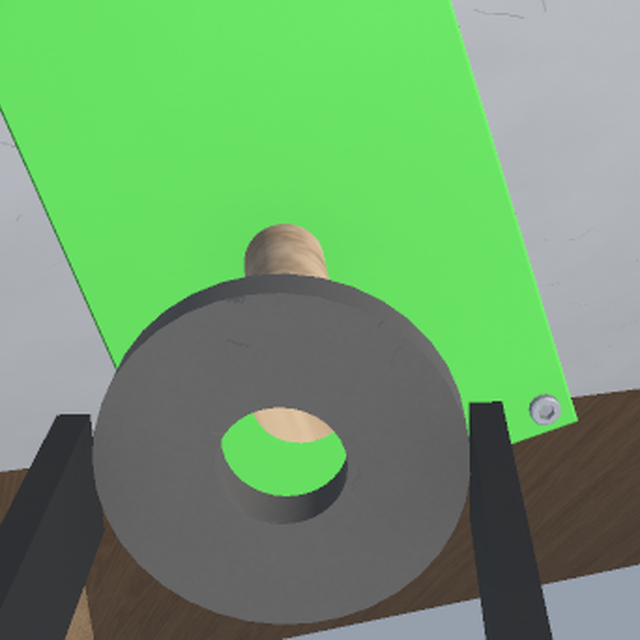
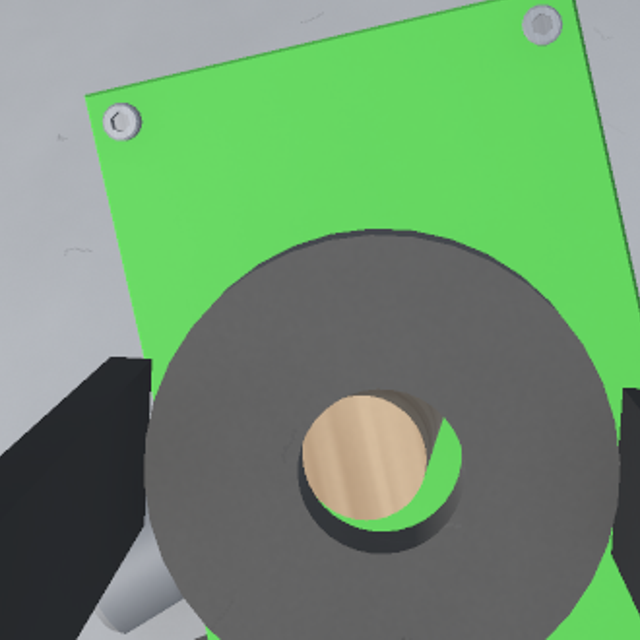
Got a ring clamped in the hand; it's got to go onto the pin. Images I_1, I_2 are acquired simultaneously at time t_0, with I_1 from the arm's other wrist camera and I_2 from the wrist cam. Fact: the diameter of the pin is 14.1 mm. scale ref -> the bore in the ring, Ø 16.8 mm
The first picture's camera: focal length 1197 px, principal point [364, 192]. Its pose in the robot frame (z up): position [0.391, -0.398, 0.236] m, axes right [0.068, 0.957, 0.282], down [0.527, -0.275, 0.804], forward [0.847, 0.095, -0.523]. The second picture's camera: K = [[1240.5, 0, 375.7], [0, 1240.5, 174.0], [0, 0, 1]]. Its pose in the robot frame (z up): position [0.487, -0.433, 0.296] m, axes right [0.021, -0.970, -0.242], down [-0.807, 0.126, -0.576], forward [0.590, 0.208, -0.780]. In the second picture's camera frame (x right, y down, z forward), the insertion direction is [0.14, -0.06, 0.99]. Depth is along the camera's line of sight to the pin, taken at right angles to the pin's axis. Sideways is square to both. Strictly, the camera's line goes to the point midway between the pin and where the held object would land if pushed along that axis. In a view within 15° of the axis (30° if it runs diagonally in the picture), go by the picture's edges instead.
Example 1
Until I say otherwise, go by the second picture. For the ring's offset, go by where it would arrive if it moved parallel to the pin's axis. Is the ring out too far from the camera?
No
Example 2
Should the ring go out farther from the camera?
Yes
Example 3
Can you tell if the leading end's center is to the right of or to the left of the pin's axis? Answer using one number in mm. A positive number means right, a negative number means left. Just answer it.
1.6
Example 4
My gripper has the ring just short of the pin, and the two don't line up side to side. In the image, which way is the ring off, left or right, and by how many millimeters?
Right, 1.6 mm
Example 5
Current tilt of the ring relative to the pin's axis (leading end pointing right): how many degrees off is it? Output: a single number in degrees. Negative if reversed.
-6
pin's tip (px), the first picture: [302, 396]
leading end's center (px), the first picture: [285, 440]
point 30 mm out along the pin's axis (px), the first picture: [318, 521]
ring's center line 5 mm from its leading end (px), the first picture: [282, 460]
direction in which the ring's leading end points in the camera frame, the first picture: [0.01, -0.31, 0.95]
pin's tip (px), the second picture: [363, 457]
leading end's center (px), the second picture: [382, 453]
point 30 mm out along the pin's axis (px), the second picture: [313, 555]
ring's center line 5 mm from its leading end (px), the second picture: [381, 467]
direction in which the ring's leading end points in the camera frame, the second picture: [0.02, -0.06, 1.00]
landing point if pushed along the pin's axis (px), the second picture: [389, 436]
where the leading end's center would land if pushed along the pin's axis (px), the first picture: [282, 416]
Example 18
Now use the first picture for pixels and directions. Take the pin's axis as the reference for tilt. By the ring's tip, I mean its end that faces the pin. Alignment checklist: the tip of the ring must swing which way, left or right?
left
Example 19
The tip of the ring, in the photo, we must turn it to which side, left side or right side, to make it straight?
left
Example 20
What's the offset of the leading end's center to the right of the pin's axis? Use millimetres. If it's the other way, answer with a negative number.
-2.9
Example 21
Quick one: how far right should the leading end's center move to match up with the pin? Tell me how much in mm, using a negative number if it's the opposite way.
2.9
